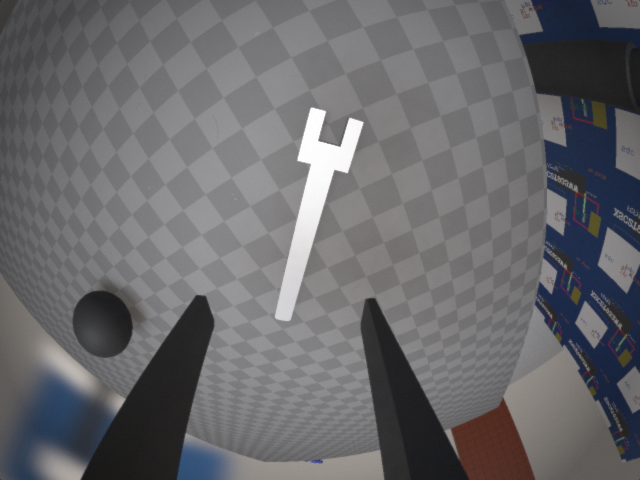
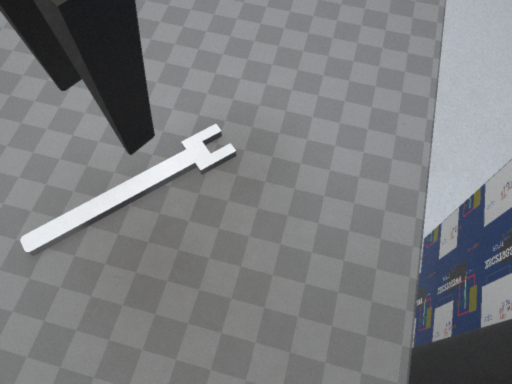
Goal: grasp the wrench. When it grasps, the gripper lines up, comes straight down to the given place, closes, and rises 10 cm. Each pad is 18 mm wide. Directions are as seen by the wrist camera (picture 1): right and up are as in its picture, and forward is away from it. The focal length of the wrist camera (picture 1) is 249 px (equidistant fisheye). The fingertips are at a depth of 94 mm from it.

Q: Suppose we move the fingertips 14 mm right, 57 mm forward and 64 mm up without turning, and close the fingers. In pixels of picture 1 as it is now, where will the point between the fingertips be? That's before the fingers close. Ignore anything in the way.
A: [319, 181]

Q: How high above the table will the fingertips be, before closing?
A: 3 mm

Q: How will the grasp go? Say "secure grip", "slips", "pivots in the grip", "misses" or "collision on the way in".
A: secure grip
